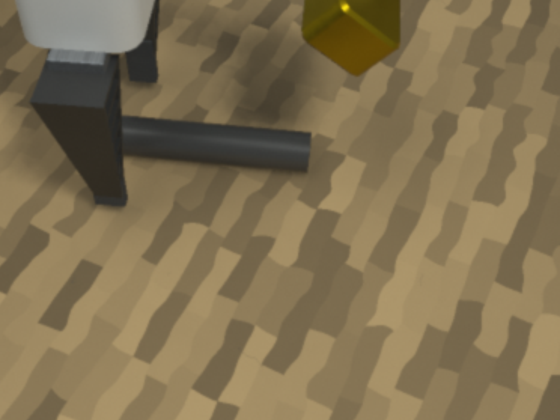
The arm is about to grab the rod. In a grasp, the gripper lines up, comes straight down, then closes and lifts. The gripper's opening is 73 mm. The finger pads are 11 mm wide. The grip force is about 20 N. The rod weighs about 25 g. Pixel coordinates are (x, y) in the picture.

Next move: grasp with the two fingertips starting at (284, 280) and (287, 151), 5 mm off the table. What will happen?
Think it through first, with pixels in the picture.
Way in: a finger hits the rod at (275, 130).
Answer: A finger hits the rod on the way in.
